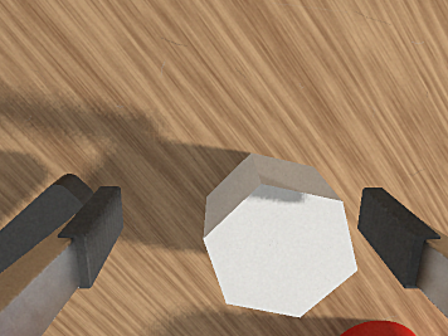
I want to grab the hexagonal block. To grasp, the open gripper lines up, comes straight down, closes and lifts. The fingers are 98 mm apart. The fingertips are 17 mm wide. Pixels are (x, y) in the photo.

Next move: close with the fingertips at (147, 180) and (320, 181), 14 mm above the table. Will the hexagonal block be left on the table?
Yes
